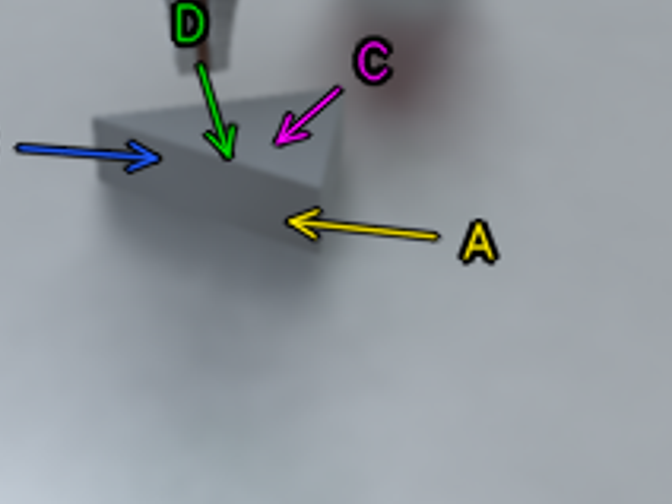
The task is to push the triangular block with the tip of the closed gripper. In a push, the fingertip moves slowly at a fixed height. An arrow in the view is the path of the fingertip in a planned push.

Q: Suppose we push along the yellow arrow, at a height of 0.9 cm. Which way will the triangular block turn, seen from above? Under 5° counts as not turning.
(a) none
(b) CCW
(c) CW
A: c

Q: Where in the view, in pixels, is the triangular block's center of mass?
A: (252, 161)

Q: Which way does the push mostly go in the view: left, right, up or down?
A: left

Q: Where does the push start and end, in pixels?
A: From (435, 236) to (291, 221)
